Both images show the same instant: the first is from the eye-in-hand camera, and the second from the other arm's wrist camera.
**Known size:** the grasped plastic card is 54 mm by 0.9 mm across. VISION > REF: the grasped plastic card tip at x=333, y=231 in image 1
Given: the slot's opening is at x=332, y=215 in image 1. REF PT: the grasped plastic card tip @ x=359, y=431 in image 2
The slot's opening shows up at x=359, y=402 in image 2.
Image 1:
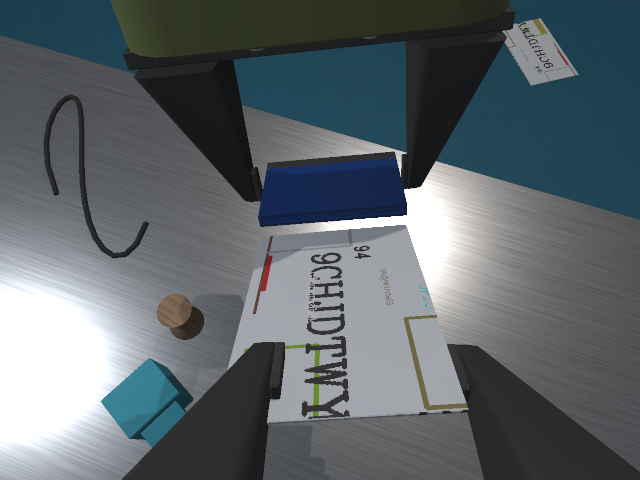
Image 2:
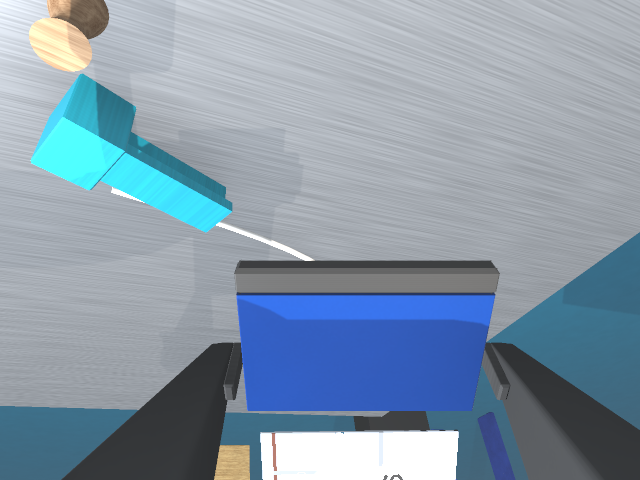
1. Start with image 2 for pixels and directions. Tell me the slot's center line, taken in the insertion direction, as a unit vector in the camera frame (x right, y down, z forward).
[0.00, -0.90, -0.44]

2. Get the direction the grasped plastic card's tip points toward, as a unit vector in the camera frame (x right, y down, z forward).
[-0.01, -0.97, -0.25]

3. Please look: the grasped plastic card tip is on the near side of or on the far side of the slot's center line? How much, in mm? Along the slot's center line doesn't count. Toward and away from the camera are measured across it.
Near side, 0.3 mm

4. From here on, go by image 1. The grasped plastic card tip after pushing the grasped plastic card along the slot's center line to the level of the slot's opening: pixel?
x=333, y=215

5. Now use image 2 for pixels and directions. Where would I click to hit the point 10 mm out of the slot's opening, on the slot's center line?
x=357, y=429

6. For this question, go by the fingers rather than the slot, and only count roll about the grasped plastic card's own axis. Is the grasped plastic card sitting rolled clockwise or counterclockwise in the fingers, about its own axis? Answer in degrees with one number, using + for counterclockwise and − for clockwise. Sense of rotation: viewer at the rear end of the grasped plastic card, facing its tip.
+6

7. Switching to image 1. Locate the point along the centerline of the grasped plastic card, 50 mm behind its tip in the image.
x=335, y=313

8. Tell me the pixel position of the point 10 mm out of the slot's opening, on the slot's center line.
x=332, y=232

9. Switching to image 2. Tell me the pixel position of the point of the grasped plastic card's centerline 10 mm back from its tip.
x=358, y=462

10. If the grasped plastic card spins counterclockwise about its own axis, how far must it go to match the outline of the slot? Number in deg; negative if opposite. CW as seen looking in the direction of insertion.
0

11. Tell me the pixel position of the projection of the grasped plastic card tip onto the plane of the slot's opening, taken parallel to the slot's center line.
x=360, y=404

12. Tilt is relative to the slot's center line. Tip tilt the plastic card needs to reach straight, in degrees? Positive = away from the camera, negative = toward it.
-11°

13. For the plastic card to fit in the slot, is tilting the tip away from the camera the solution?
No
